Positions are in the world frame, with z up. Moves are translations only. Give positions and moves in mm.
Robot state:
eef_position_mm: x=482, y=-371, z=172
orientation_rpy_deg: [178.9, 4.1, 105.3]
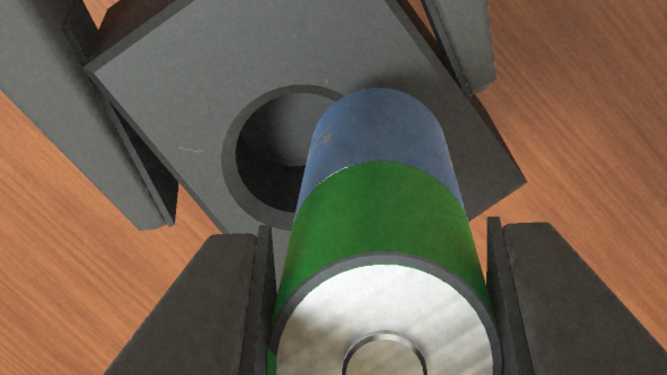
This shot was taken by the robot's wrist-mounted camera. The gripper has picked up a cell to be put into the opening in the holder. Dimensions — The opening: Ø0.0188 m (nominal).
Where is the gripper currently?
x=482, y=-371, z=172
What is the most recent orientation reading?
[178.9, 4.1, 105.3]
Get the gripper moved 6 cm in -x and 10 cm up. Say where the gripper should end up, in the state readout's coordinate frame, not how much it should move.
x=422, y=-371, z=272
